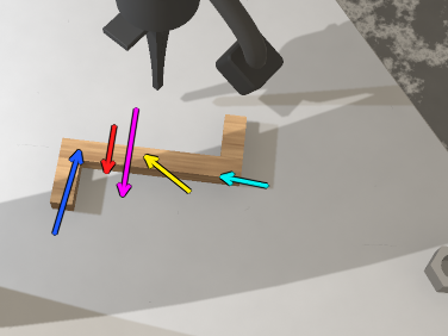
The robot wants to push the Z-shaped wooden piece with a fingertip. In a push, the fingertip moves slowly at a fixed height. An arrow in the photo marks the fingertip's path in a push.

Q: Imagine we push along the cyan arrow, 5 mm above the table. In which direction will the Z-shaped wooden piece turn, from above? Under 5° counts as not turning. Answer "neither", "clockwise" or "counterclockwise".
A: neither

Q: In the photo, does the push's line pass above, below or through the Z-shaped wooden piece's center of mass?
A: Through it

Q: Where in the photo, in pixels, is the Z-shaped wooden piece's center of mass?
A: (150, 162)

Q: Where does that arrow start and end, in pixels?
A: From (266, 185) to (222, 176)
